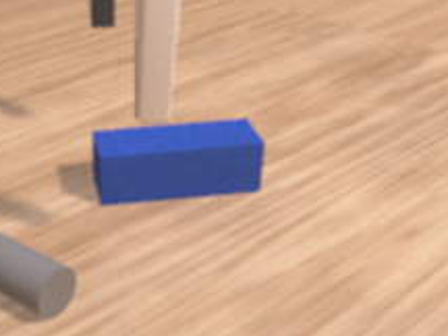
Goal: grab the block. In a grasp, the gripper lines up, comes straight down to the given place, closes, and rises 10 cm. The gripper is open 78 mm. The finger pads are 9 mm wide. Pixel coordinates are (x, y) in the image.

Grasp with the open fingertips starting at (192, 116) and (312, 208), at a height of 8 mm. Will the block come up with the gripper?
Yes
